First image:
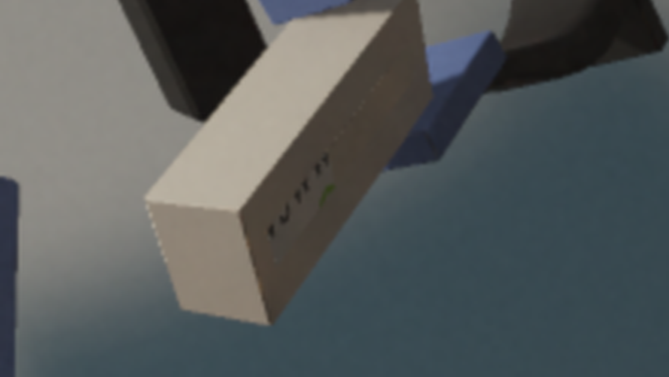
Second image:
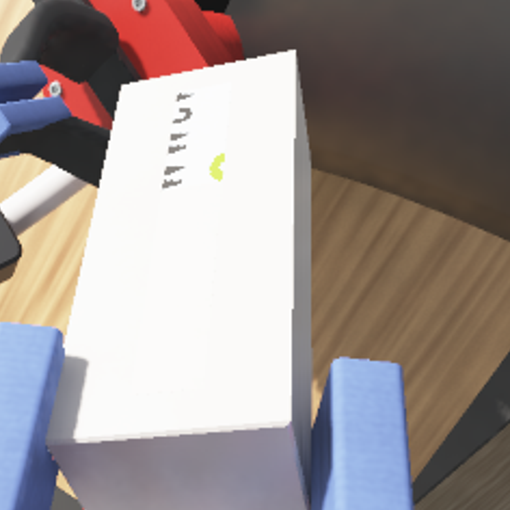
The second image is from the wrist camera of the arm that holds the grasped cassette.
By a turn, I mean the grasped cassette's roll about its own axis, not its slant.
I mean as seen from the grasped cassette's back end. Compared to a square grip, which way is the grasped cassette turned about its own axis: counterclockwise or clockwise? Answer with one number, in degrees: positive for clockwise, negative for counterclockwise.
-17
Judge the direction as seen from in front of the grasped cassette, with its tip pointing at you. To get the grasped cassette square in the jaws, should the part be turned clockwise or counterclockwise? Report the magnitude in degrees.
17° counterclockwise
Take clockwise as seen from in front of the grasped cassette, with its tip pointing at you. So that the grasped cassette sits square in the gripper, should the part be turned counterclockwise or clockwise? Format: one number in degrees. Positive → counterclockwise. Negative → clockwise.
17
